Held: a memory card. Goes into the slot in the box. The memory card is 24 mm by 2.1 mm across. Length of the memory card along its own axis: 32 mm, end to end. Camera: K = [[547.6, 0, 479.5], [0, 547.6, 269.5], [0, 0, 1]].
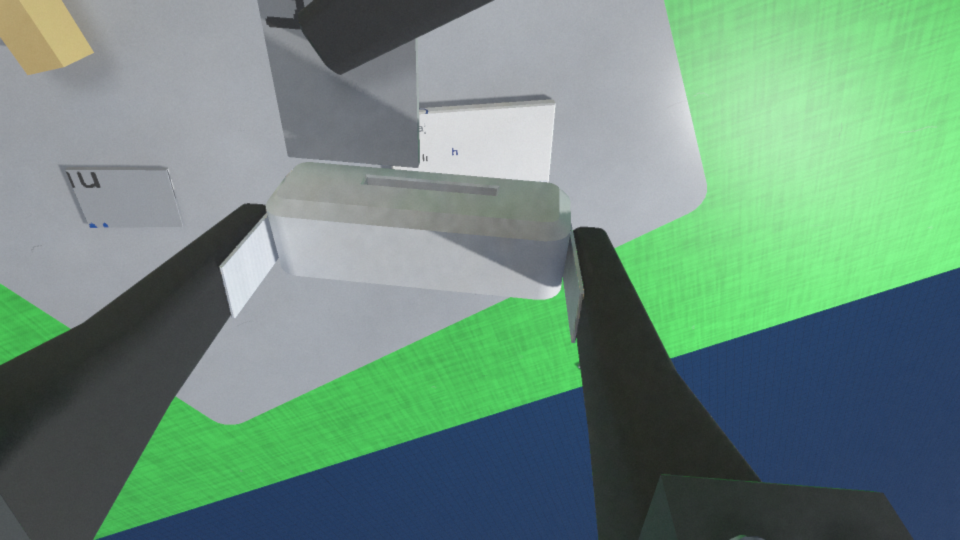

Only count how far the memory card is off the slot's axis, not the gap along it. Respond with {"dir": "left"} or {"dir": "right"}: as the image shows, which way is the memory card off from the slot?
{"dir": "left"}
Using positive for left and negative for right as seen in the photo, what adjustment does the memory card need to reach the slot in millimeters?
-13.5 mm
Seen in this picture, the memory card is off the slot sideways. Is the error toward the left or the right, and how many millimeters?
Toward the left, 13.5 mm
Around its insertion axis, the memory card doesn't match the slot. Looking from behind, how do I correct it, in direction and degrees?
Clockwise by 2°
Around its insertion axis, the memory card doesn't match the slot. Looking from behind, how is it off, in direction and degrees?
Counter-clockwise by 2°
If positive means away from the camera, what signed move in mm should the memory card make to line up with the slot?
-4.4 mm
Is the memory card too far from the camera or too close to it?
Too far from the camera, by 4.4 mm.
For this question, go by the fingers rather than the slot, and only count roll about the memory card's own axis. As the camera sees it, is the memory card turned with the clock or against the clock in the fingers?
against
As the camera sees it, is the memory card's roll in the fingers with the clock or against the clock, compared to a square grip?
against the clock
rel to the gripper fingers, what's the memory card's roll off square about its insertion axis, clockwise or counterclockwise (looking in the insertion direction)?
counterclockwise
